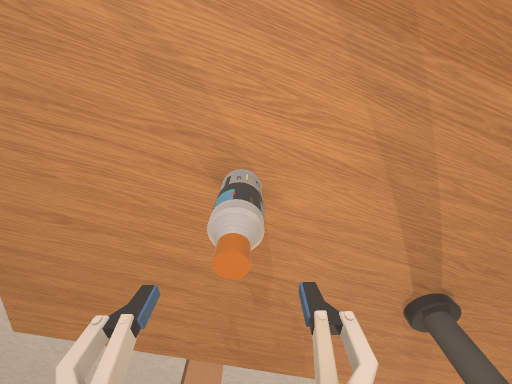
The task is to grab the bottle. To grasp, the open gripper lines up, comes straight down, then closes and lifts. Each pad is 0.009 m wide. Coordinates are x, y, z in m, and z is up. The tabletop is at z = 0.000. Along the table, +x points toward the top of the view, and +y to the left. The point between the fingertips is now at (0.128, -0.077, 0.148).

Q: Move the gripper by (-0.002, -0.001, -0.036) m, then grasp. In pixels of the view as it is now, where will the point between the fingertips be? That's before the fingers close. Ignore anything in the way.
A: (235, 252)

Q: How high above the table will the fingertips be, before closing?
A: 0.112 m

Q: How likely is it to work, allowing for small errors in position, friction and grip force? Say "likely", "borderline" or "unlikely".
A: borderline

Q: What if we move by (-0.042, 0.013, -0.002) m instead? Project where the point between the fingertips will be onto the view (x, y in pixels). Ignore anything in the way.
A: (215, 323)

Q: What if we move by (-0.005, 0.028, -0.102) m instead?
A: (215, 212)
